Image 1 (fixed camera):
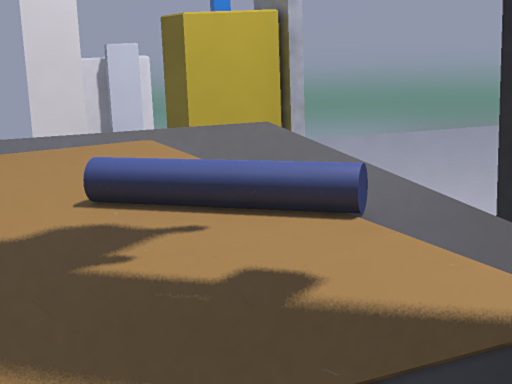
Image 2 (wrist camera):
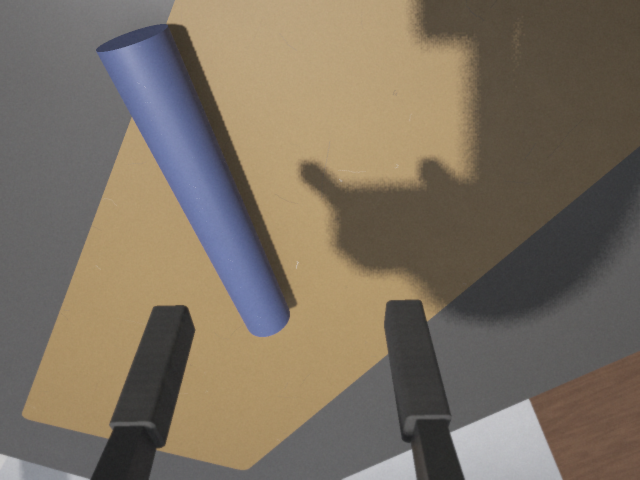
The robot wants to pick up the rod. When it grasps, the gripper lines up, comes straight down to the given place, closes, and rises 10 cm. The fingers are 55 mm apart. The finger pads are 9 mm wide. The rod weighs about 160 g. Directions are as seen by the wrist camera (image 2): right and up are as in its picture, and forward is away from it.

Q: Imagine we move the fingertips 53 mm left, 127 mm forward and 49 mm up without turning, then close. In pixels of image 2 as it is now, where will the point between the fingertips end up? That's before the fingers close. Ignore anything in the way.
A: (213, 193)

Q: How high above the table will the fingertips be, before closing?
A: 14 mm

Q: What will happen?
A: It's held firmly, and lifts cleanly.

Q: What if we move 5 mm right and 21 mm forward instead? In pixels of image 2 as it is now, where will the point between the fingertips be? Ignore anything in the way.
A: (309, 304)

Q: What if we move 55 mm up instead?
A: (288, 123)

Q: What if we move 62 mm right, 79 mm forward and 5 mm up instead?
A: (432, 275)

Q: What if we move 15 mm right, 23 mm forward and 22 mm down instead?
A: (337, 369)

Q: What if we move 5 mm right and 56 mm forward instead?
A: (310, 292)

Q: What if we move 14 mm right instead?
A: (337, 315)

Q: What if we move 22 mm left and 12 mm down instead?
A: (209, 357)

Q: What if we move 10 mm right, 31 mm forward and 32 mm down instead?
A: (324, 391)
